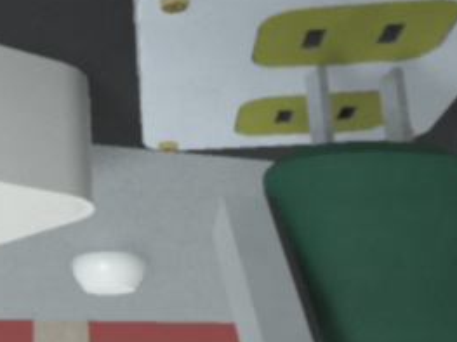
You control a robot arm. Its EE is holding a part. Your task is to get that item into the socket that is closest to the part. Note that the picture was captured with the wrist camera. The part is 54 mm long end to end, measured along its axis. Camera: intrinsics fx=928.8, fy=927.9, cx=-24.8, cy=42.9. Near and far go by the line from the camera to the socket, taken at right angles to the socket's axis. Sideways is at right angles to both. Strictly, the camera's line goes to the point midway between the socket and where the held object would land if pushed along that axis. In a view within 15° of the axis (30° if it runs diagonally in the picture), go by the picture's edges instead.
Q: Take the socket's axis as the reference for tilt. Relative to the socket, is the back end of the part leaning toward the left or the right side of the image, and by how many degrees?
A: Toward the left side, 2.5 degrees
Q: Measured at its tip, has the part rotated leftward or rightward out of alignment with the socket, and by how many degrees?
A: Rightward, 2.5°
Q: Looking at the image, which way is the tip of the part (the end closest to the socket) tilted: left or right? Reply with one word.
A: right
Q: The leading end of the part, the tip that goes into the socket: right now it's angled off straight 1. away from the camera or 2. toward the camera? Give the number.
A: 2
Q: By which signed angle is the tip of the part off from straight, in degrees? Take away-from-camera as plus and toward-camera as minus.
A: -2.0°
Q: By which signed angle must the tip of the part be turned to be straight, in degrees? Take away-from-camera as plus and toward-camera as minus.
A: +2.0°
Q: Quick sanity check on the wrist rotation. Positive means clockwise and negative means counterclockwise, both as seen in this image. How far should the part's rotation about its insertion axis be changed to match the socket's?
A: -10.6°
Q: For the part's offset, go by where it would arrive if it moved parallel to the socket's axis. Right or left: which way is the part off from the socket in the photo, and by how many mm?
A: Left, 0.9 mm
